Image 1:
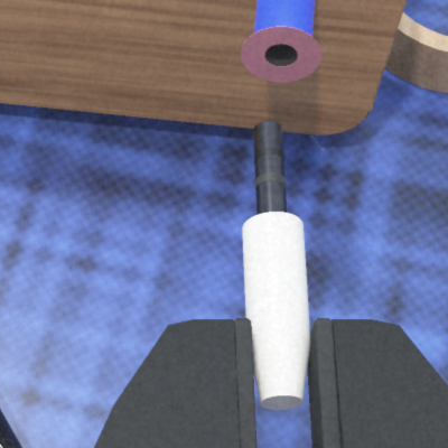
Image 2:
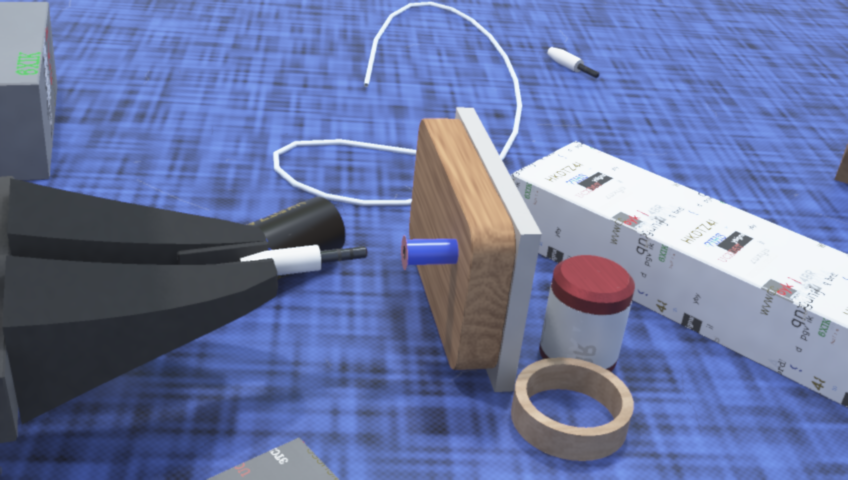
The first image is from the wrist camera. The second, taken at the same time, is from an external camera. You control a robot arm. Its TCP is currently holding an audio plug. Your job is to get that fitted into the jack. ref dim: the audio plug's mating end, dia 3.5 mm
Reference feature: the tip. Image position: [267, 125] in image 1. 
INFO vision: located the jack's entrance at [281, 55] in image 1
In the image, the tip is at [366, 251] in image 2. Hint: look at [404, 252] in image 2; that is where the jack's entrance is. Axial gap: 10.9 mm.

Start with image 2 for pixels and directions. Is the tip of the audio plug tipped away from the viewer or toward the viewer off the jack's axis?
Away
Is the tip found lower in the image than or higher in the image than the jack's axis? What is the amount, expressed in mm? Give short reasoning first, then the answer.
Tip at [366, 251], jack at [404, 252]
Gap along the axis ≈ 10.9 mm
Pushed straight in, it lands at [403, 250]
Its miss has a component of 1.7 px toward the top of the picture
Scale that way ≈ 3.48 px/mm
Offset = 1.7 / 3.48 = 0.5 mm
Final answer: Higher, 0.5 mm
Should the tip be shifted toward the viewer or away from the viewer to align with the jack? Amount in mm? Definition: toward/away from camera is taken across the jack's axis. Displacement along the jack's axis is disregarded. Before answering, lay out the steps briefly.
Image 2: tip at [366, 251], jack at [404, 252]
Image 1: tip at [267, 125], jack at [281, 55]
Let g be the gap along the axis, d the offset away from image 2's camera, and s the offset downward in image 2
s ≈ -0.5 mm
In image 2 it looks 10.8 mm out along the axis: 0.98 g + 0.19 d = 10.8
In image 1 it looks -0.9 mm across the axis (right is positive): -0.88 d + 0.48 s = -0.9
Solving: g = 10.9 mm, d = 0.8 mm
Final answer: Toward, 0.8 mm
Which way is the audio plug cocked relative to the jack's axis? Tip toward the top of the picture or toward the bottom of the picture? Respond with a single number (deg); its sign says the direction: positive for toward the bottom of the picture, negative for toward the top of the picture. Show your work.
Tip at [366, 251]
20 mm back along its center line: [297, 260]
If it were straight, that would be at [296, 253]
The difference has a component of 6.7 px toward the bottom of the picture
At about 3.56 px/mm, that's 6.7 / 3.56 = 1.9 mm
Its rear end leans asin(1.9 / 20) = 5° that way, so its tip points toward the top of the picture
Final answer: -5
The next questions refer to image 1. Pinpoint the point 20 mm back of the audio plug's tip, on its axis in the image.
[275, 273]
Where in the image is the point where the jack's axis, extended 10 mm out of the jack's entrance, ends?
[275, 120]
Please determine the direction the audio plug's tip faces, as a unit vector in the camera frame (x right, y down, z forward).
[0.00, -0.94, 0.35]
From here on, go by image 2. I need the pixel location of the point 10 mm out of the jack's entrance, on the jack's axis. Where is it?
[370, 253]
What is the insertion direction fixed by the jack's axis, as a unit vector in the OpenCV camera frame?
[0.98, -0.02, 0.20]
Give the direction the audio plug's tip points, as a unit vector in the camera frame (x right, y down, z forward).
[0.95, -0.11, 0.28]
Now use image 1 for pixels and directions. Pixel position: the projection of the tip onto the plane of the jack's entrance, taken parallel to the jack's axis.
[273, 54]
